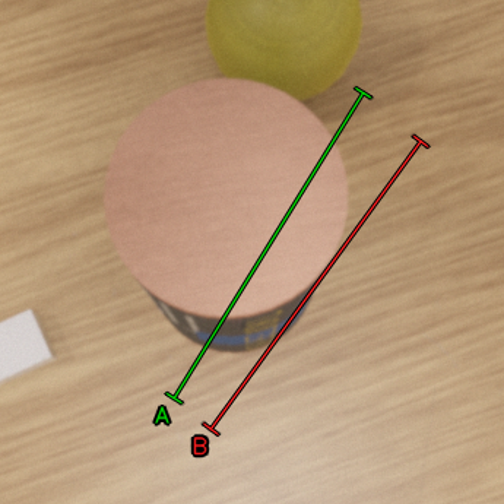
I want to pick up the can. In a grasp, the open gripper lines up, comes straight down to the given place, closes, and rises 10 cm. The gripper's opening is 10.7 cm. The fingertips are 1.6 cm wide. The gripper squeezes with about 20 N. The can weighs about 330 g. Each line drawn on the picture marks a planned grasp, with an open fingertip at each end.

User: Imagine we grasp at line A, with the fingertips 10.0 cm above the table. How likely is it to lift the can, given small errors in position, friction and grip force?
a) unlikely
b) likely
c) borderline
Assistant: b
